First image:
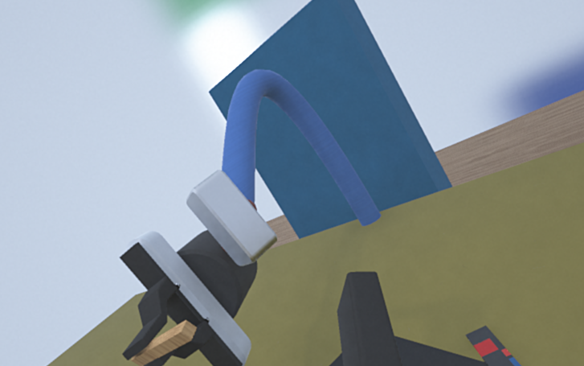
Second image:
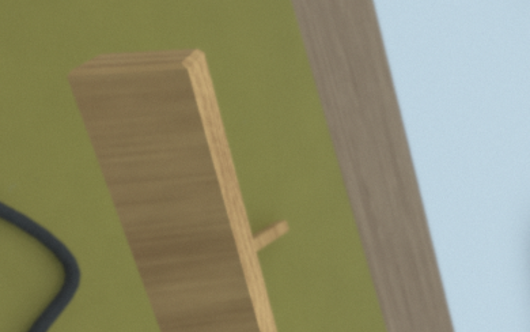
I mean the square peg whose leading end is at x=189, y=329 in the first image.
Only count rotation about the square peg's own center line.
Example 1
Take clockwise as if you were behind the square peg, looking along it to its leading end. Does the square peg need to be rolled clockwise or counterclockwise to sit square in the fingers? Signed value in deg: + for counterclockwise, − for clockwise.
16
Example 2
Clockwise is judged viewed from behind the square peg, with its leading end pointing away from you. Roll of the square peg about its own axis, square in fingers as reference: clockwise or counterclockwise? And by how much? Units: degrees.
16° clockwise
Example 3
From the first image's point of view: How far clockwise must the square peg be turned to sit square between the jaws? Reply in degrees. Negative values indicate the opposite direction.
16
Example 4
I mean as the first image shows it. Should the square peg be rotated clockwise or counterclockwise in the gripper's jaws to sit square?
clockwise
